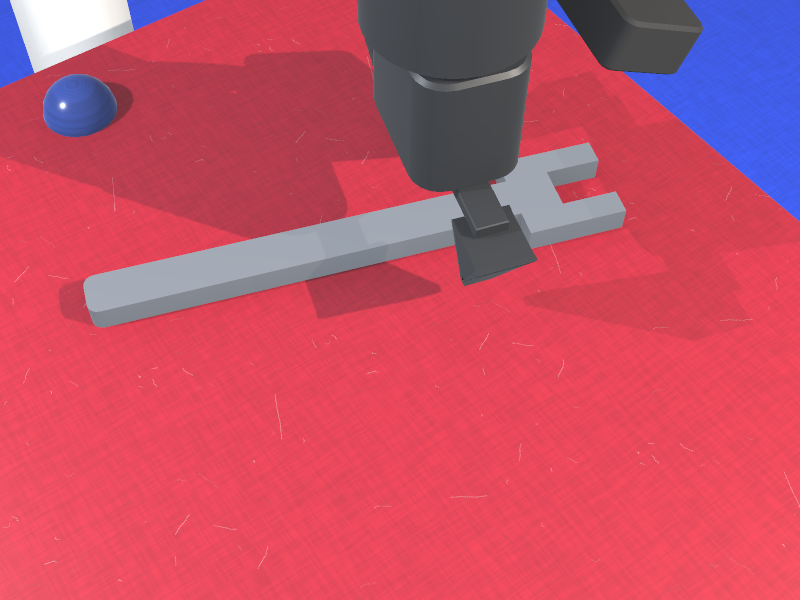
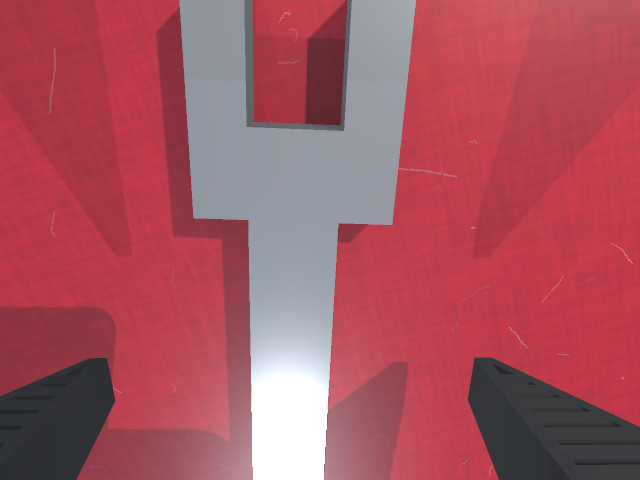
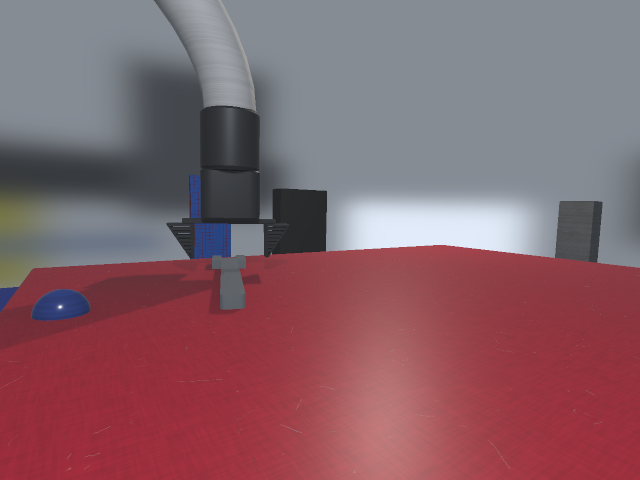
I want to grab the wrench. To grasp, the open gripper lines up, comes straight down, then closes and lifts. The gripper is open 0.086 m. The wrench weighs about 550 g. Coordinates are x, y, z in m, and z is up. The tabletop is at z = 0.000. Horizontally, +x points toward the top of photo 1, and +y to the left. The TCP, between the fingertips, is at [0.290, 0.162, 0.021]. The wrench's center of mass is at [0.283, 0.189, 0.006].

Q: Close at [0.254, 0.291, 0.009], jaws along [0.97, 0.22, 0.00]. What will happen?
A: It swings in the fingers, since they grip too far from its center of mass.
